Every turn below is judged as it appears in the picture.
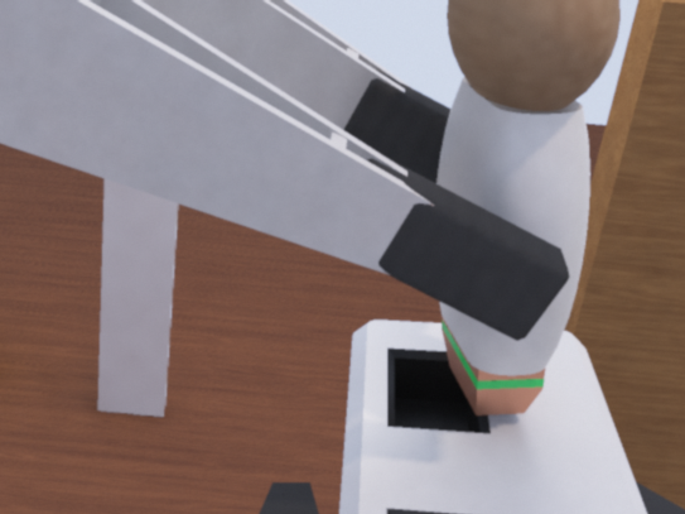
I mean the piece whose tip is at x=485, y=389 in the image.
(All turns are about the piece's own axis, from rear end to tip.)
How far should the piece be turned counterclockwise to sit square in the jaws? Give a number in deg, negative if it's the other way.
-11
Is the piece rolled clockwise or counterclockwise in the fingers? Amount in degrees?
11° counterclockwise
